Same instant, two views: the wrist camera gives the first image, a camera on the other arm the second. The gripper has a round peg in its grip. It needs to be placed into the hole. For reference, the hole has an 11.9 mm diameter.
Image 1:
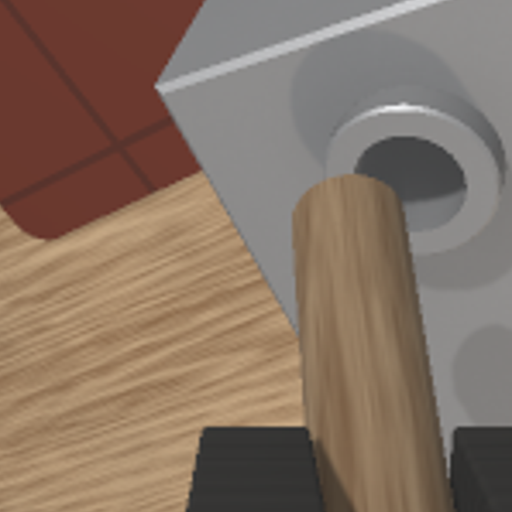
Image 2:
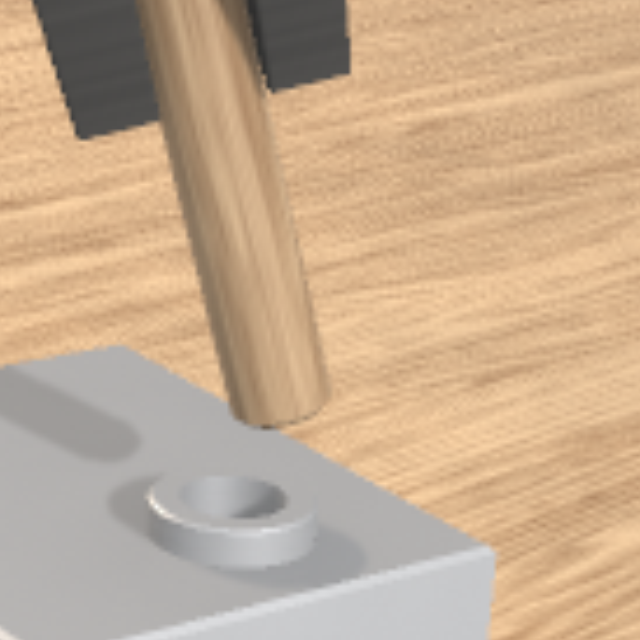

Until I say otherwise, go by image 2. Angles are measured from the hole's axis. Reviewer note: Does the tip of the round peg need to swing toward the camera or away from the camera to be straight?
The tip needs to swing 5° toward the camera.
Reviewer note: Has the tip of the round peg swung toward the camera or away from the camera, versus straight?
The tip has swung 5° away from the camera.
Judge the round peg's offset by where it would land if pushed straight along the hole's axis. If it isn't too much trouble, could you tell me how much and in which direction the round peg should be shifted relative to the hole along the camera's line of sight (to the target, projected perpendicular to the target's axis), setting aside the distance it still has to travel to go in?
2 mm away from the camera
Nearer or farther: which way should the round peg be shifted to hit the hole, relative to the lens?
Farther
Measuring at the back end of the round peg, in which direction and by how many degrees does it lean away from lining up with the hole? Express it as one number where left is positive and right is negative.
+15°
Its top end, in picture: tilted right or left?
left
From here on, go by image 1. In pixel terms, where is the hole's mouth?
(409,185)
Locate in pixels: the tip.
(347,216)
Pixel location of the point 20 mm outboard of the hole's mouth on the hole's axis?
(370,304)
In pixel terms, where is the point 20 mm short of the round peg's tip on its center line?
(362,348)
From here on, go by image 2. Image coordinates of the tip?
(283,408)
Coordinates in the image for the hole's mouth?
(233,496)
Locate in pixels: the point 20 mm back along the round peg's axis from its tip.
(242,233)
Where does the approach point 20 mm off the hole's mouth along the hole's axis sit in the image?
(243,320)
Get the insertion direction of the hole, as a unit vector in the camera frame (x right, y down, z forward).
[-0.09, 0.87, 0.49]
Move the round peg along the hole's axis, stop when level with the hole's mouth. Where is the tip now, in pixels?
(276,508)
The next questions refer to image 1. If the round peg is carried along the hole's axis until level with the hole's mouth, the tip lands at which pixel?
(371,152)
